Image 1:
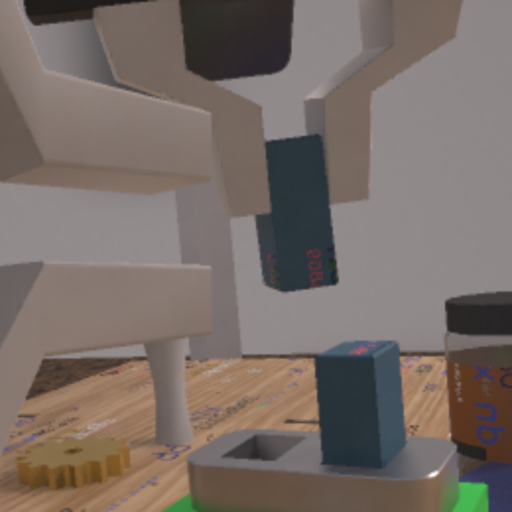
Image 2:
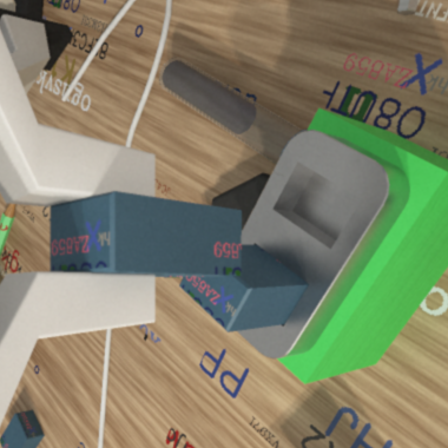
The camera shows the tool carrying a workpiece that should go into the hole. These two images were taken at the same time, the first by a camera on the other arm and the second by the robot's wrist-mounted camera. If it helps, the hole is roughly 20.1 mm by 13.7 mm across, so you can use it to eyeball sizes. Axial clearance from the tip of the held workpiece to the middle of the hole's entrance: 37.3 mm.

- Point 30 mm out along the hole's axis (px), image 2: [238, 195]
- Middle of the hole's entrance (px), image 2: [314, 204]

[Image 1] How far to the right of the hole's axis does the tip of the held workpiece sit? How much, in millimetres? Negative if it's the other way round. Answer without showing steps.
11.1
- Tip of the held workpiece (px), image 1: [299, 285]
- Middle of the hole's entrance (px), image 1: [264, 446]
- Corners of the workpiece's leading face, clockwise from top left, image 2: [176, 222], [240, 213], [240, 272], [176, 274]
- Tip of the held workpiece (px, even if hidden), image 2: [206, 246]

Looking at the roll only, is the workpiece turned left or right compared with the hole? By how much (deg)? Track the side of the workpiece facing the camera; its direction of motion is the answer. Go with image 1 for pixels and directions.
Right, 35.3°

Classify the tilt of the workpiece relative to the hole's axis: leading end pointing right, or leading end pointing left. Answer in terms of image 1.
Right
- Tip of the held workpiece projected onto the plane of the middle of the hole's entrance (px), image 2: [303, 248]

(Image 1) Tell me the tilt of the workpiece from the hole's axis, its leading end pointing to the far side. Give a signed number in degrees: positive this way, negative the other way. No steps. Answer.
1.7

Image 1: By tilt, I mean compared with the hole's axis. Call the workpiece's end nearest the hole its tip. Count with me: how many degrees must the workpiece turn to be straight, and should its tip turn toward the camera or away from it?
1.7 degrees, toward the camera.
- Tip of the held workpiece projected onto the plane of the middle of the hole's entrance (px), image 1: [312, 444]
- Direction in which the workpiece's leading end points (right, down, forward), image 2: [0.77, 0.00, 0.64]
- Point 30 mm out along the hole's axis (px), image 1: [253, 320]
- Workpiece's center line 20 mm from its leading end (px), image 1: [288, 198]

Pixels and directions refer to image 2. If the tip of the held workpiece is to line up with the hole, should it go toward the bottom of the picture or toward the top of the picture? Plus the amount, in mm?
Up, 11.0 mm

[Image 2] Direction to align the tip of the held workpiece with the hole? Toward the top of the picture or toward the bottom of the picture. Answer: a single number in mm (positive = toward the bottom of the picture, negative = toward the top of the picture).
-11.0
